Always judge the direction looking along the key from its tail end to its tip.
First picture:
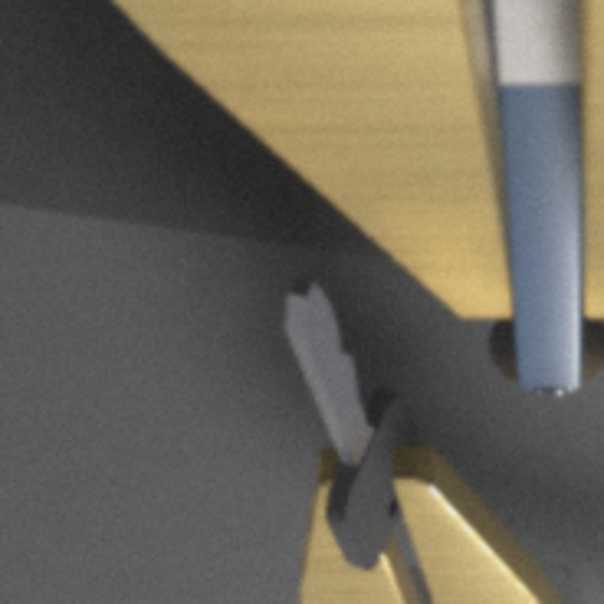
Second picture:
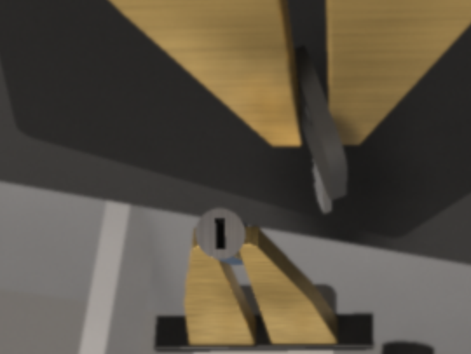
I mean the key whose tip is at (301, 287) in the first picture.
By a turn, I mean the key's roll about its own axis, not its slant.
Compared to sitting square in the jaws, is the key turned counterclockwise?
Yes
